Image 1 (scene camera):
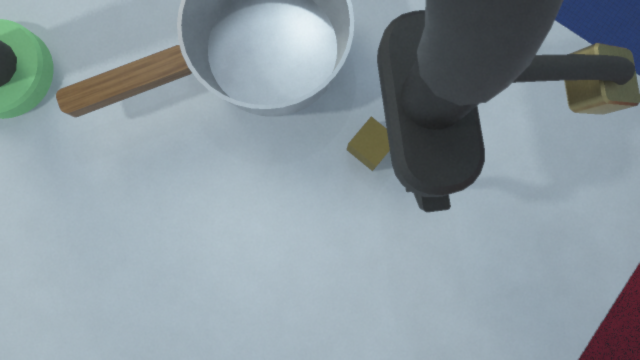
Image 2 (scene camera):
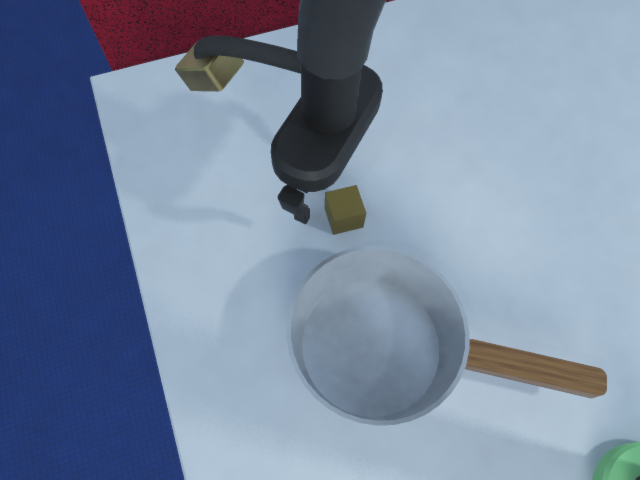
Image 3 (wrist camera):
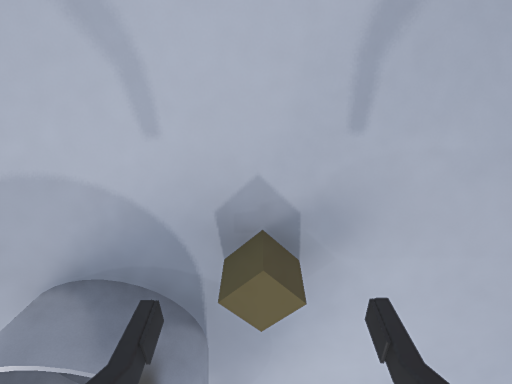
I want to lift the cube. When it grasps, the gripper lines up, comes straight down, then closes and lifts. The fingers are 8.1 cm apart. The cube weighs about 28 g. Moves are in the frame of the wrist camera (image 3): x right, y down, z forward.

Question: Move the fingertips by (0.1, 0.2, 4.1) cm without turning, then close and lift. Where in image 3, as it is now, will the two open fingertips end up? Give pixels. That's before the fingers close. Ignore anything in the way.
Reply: (188, 284) and (340, 282)

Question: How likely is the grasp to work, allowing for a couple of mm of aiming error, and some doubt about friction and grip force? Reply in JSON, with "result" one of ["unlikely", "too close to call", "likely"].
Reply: {"result": "likely"}

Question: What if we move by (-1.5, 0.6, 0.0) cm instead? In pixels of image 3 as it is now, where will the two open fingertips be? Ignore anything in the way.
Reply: (125, 324) and (329, 323)

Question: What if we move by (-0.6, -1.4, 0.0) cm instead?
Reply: (145, 274) and (350, 272)

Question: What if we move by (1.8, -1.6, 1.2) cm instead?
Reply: (211, 262) and (398, 259)

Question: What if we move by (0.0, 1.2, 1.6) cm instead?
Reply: (172, 322) and (353, 320)

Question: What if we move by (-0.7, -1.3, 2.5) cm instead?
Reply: (163, 263) and (332, 261)

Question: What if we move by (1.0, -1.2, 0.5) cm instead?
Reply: (190, 277) and (386, 275)

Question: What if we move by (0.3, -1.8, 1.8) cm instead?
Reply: (180, 255) and (357, 253)
